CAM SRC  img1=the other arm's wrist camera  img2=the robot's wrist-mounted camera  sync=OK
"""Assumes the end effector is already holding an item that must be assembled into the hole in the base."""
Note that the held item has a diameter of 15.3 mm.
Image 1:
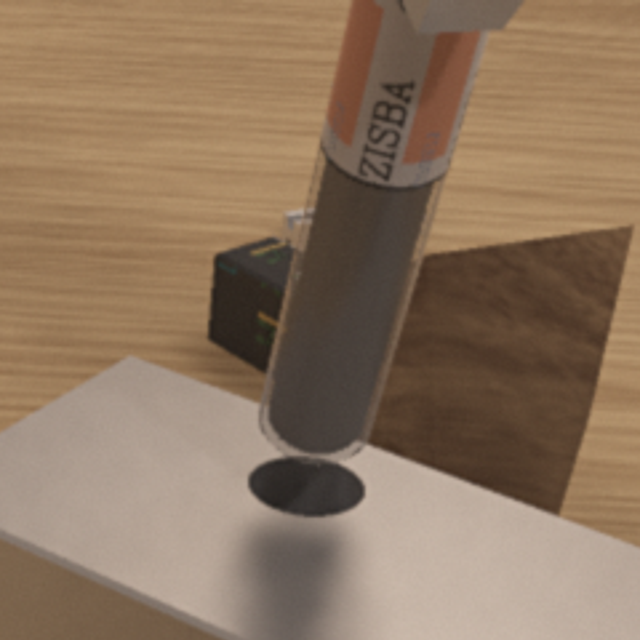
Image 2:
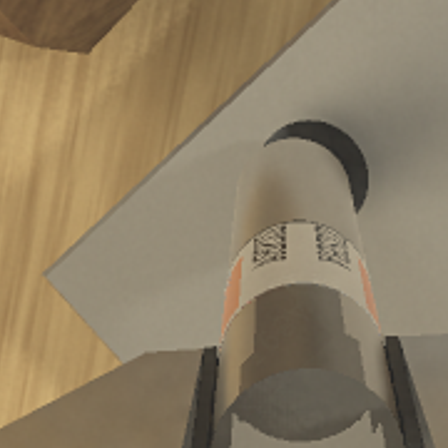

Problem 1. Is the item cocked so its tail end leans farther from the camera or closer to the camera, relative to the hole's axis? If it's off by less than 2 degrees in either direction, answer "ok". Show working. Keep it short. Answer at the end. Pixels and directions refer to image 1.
If it were straight, the item would be seen about 61° from end-on
It's seen about 47° from end-on
Its tail end leans 61 - 47 = 14° closer to the camera, so its leading end points farther from the camera
Answer: Closer

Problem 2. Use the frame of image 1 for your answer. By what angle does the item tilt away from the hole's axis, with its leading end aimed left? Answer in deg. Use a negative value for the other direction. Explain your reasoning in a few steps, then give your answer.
Leading end at [312, 427]
50 mm back along its center line: [395, 110]
If it were straight, that would be at [360, 53]
The difference has a component of 41.6 px right
At about 8.67 px/mm, that's 41.6 / 8.67 = 4.8 mm
Its tail end leans asin(4.8 / 50) = 6° that way, so its leading end points left
Answer: 6

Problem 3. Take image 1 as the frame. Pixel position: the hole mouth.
[306, 485]

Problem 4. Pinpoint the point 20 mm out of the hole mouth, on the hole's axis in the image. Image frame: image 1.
[323, 354]

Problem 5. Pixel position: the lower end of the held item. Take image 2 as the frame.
[293, 192]

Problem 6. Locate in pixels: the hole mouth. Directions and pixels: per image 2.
[311, 177]

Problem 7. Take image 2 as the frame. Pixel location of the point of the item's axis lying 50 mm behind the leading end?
[299, 305]

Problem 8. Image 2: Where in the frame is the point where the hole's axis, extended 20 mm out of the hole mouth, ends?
[273, 213]

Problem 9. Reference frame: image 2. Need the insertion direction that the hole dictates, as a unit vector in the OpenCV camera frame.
[0.22, -0.18, 0.96]

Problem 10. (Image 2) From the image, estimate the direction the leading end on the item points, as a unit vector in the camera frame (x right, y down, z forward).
[-0.05, -0.17, 0.98]

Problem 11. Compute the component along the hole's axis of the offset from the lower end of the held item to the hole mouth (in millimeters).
8.8 mm

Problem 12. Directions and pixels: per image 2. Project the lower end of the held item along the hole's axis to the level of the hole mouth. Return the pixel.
[309, 177]

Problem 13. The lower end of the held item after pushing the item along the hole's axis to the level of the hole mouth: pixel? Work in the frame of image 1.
[305, 484]
